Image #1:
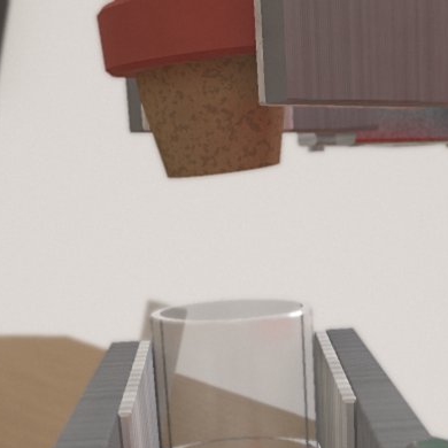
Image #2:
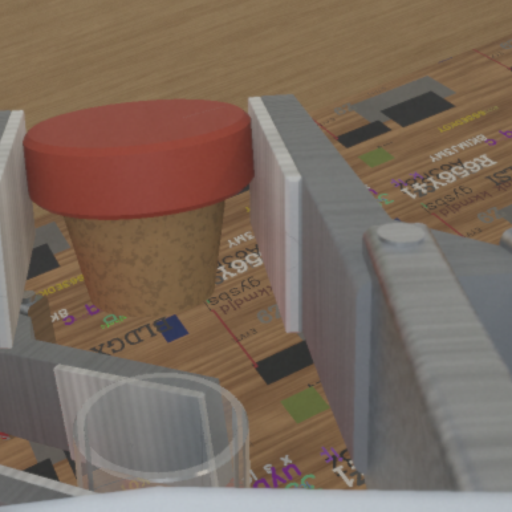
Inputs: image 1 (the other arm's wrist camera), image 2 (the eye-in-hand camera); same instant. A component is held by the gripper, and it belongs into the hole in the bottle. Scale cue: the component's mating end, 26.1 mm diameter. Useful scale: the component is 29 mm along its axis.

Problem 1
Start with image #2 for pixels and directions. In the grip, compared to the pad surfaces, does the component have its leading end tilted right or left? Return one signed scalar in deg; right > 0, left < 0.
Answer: 2
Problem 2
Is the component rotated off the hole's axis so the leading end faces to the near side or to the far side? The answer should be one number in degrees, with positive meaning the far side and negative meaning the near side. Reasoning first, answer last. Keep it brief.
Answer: Leading end at [152, 291]
20 mm back along its center line: [140, 174]
If it were straight, that would be at [146, 178]
The difference has a component of 4.9 px to the far side
At about 2.27 px/mm, that's 4.9 / 2.27 = 2.2 mm
Its rear end leans asin(2.2 / 20) = 6° that way, so its leading end points to the near side
Final answer: -6
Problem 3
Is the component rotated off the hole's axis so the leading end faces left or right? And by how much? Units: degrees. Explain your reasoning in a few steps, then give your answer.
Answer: Leading end at [152, 291]
20 mm back along its center line: [140, 174]
If it were straight, that would be at [146, 178]
The difference has a component of 5.3 px left
At about 6.24 px/mm, that's 5.3 / 6.24 = 0.8 mm
Its rear end leans asin(0.8 / 20) = 2° that way, so its leading end points right
Final answer: 2 degrees right
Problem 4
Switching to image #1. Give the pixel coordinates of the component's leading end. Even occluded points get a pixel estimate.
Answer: [223, 170]
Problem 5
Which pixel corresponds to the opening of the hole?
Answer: [231, 308]
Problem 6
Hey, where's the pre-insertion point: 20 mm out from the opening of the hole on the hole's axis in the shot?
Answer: [224, 199]
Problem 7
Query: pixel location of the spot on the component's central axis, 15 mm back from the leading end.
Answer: [212, 83]
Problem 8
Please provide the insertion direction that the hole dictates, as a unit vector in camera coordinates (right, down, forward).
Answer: [0.06, 0.98, 0.18]
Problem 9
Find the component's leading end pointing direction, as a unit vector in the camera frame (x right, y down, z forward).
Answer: [0.12, 0.95, 0.27]
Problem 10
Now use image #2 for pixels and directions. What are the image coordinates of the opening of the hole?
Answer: [160, 421]
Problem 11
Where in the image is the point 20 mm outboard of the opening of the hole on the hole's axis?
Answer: [154, 319]
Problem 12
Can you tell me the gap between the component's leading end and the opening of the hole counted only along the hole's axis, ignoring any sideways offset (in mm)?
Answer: 25.3
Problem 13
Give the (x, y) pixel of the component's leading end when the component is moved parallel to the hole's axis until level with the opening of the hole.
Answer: [159, 421]
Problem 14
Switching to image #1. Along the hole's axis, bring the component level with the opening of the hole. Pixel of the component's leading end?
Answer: [231, 308]
